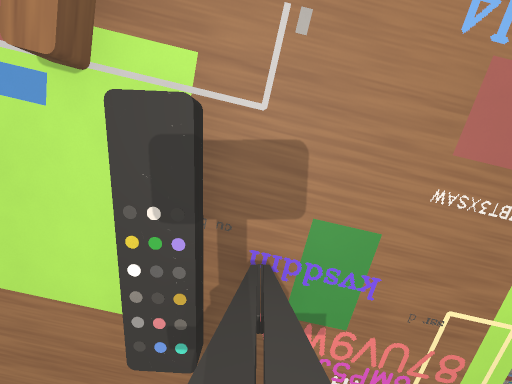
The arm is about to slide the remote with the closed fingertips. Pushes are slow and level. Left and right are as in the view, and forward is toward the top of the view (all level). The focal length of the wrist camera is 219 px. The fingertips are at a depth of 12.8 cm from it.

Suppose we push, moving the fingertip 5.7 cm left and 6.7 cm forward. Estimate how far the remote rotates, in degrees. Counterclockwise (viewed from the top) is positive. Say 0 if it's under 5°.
20

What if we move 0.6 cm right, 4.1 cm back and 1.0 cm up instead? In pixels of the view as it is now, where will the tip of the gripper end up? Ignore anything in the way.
(270, 345)
